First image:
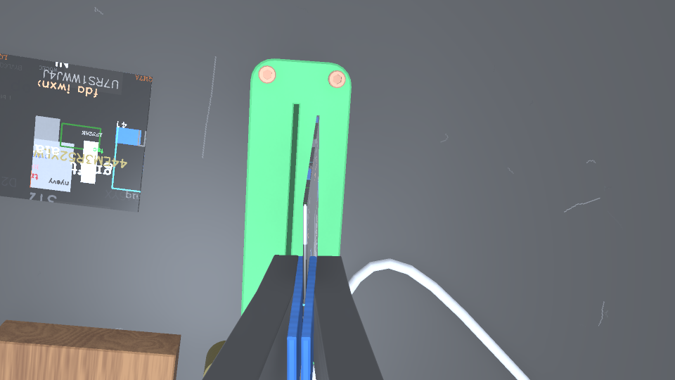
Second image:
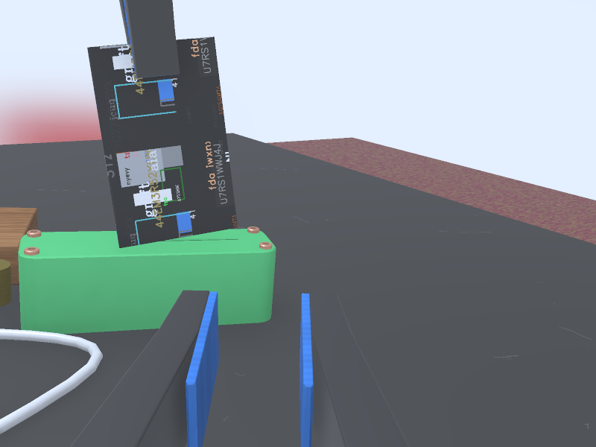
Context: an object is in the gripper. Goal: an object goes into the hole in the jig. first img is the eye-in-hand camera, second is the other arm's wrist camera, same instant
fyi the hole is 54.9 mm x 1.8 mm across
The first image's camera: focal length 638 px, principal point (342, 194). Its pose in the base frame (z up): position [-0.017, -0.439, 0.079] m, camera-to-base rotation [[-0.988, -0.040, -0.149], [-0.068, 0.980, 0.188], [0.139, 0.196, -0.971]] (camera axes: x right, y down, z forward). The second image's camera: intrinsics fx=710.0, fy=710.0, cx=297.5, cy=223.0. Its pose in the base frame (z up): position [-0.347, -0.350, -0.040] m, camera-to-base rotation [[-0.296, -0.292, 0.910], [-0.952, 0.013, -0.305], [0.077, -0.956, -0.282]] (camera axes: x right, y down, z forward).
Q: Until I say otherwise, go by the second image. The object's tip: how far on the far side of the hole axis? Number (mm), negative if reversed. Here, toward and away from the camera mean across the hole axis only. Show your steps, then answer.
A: Tip at (180, 237), hole at (181, 239)
Gap along the axis ≈ 4.0 mm
Pushed straight in, it lands at (179, 245)
Its miss has a component of 6.1 px toward the camera
Scale that way ≈ 0.69 px/mm
Offset = 6.1 / 0.69 = 8.8 mm
Answer: -8.8

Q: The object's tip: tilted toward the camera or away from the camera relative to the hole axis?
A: Toward

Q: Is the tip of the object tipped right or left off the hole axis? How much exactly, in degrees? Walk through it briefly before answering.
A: Tip at (180, 237)
50 mm back along its center line: (164, 126)
If it were straight, that would be at (183, 127)
The difference has a component of 19.3 px left
At about 2.34 px/mm, that's 19.3 / 2.34 = 8.2 mm
Its tail end leans asin(8.2 / 50) = 9° that way, so its tip points right
Answer: 9° right

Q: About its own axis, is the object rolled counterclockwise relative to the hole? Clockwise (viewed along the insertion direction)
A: Yes
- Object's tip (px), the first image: (317, 190)
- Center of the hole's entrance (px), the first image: (292, 182)
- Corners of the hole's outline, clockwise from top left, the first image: (293, 105), (299, 105), (290, 255), (285, 255)
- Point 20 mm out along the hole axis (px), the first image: (296, 193)
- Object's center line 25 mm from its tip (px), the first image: (314, 216)
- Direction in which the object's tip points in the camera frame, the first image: [0.00, -0.33, 0.94]
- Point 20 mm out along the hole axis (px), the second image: (182, 198)
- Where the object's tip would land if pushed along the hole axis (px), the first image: (316, 188)

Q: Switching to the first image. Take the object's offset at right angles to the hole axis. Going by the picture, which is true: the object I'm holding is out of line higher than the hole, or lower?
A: lower
